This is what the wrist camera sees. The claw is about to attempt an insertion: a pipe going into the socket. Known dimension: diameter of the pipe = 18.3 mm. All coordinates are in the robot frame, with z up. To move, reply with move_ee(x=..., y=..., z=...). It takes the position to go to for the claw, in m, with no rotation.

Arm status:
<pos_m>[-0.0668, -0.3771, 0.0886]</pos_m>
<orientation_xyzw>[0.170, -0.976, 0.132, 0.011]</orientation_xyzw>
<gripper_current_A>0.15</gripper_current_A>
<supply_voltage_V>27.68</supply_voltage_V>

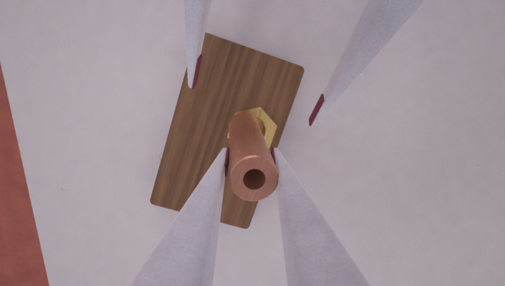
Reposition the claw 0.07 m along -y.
move_ee(x=-0.0668, y=-0.4471, z=0.0886)
